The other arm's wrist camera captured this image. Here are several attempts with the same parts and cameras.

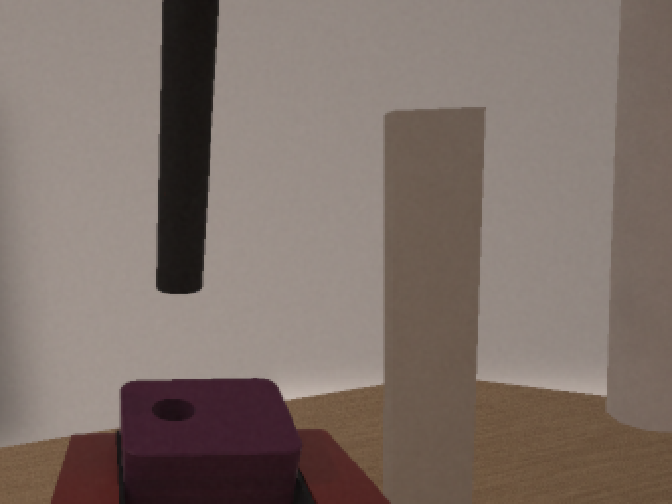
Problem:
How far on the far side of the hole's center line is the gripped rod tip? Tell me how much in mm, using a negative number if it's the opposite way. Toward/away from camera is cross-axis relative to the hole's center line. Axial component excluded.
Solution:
-0.1
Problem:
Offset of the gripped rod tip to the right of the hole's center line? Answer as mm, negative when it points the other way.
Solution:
-0.1
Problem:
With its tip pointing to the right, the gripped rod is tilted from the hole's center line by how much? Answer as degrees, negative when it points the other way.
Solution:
+0.3
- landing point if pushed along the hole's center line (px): (173, 409)
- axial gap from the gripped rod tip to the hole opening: 19.2 mm

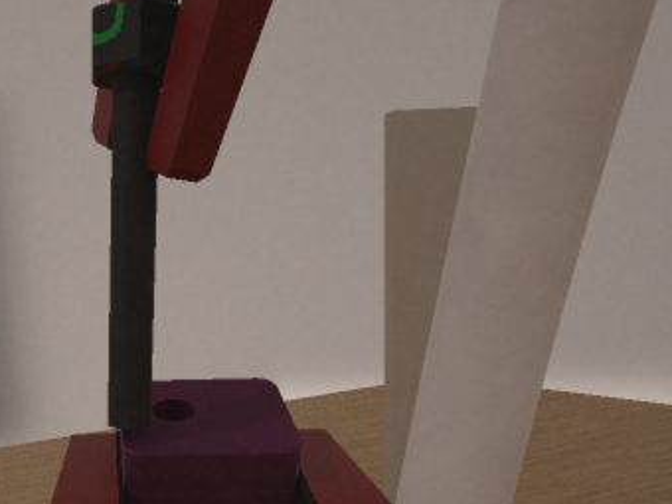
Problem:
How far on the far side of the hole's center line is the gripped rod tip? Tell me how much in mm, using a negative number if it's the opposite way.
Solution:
-6.9
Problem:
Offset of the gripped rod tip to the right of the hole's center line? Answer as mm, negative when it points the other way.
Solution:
-6.3
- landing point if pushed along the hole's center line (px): (129, 434)
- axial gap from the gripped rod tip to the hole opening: 1.6 mm

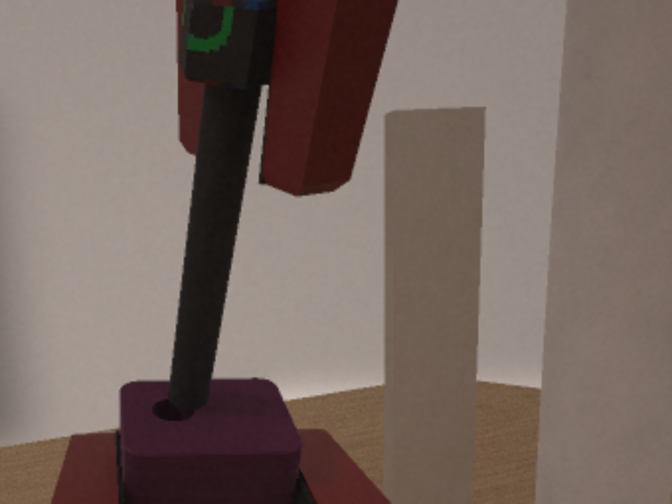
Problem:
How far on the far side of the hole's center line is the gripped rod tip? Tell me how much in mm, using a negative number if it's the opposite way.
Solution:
+2.5
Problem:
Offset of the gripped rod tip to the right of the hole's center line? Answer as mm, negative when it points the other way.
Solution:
+2.0
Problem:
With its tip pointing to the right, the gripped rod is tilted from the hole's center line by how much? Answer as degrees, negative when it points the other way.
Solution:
-3.5
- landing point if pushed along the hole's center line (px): (187, 401)
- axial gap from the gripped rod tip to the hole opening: 0.9 mm

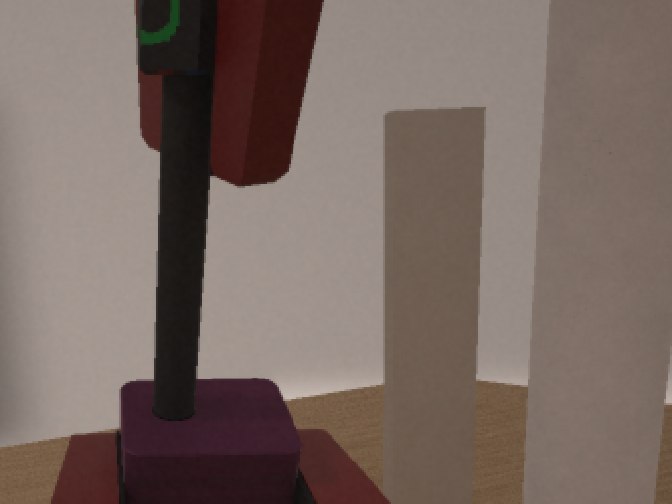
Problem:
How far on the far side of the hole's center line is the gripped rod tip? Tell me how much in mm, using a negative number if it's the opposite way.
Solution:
0.0
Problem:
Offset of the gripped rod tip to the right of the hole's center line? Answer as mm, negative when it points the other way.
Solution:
0.0
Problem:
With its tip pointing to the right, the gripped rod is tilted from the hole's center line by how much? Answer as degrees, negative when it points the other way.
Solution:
0.0
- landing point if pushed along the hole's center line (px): (173, 409)
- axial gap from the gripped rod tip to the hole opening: 0.1 mm
